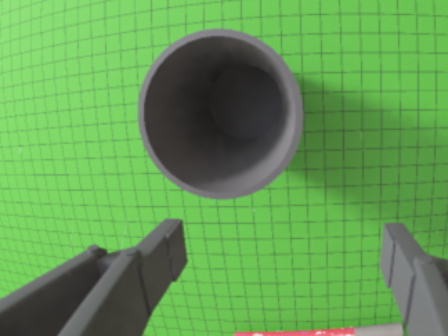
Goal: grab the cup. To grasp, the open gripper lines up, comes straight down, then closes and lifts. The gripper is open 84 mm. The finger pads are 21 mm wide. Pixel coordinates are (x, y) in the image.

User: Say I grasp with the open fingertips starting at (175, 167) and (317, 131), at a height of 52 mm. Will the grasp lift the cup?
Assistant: Yes.
